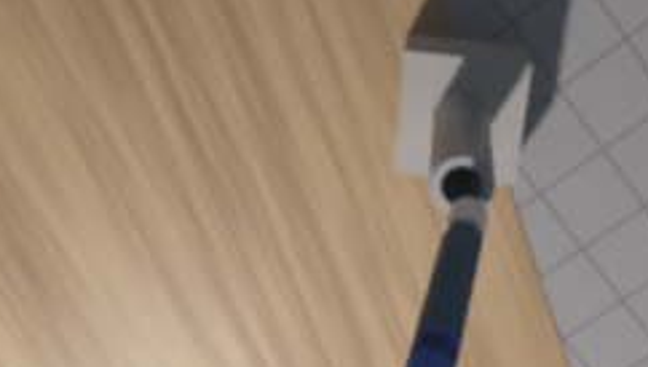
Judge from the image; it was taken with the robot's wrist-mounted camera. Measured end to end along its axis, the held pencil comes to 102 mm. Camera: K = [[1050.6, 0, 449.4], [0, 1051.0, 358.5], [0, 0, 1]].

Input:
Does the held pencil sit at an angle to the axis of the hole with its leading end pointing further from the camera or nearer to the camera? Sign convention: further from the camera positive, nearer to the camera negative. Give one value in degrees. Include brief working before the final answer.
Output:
Leading end at (469, 212)
50 mm back along its center line: (433, 358)
If it were straight, that would be at (472, 341)
The difference has a component of 18.2 px further from the camera
At about 5.56 px/mm, that's 18.2 / 5.56 = 3.3 mm
Its rear end leans asin(3.3 / 50) = 4° that way, so its leading end points nearer to the camera
Final answer: -4

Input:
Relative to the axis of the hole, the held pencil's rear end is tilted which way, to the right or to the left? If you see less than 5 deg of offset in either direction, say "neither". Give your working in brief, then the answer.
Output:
Leading end at (469, 212)
50 mm back along its center line: (433, 358)
If it were straight, that would be at (472, 341)
The difference has a component of 39.7 px to the left
At about 6.45 px/mm, that's 39.7 / 6.45 = 6.2 mm
Its rear end leans asin(6.2 / 50) = 7° that way, so its leading end points to the right
Final answer: Left

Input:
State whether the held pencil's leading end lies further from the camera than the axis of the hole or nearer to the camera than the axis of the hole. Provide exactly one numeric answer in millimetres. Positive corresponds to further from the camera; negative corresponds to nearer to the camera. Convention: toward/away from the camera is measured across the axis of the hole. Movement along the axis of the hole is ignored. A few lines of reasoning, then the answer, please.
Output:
Leading end at (469, 212), hole at (461, 186)
Gap along the axis ≈ 3.2 mm
Pushed straight in, it lands at (468, 206)
Its miss has a component of 20.1 px further from the camera
Scale that way ≈ 4.77 px/mm
Offset = 20.1 / 4.77 = 4.2 mm
Final answer: 4.2

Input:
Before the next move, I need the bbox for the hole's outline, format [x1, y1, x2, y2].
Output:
[440, 166, 483, 206]

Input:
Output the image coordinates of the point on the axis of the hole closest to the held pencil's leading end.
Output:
(461, 192)
